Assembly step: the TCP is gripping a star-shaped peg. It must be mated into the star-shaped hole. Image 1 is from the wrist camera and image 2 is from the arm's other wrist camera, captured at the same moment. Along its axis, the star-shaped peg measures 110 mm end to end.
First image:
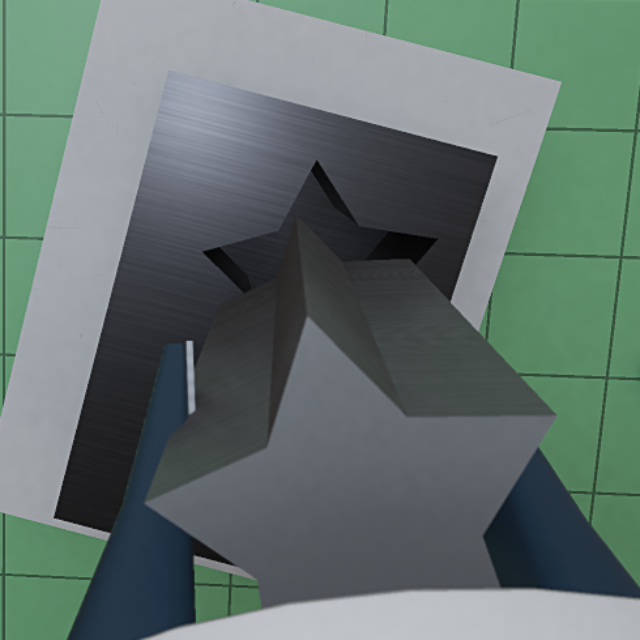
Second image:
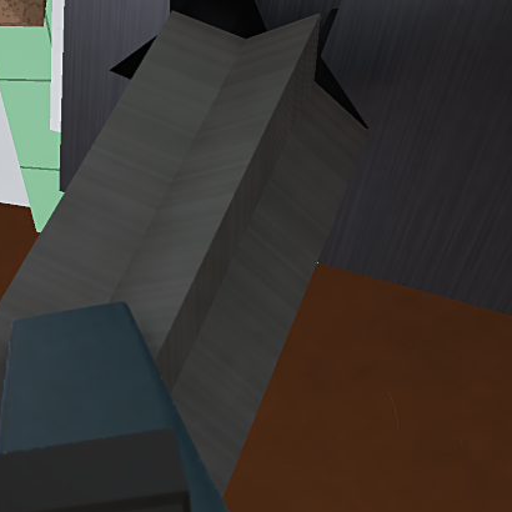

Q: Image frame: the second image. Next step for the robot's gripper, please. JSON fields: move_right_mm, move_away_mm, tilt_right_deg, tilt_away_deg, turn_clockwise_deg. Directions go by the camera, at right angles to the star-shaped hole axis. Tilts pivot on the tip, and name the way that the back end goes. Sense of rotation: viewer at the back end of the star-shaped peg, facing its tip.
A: {"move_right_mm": -4.2, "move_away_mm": 1.4, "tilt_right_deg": -1, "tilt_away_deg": -5, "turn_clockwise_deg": 12}
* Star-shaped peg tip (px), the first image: (320, 312)
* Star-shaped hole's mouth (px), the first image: (320, 282)
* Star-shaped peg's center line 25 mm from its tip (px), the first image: (324, 338)
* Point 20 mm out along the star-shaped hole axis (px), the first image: (333, 301)
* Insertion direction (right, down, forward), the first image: [0.06, -0.20, 0.98]
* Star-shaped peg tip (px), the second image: (250, 94)
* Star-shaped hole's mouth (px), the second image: (239, 61)
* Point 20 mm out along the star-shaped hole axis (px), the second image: (200, 130)
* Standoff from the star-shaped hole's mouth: 8 mm
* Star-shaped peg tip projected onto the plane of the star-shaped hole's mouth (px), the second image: (265, 65)
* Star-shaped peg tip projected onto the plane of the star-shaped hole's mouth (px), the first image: (315, 304)
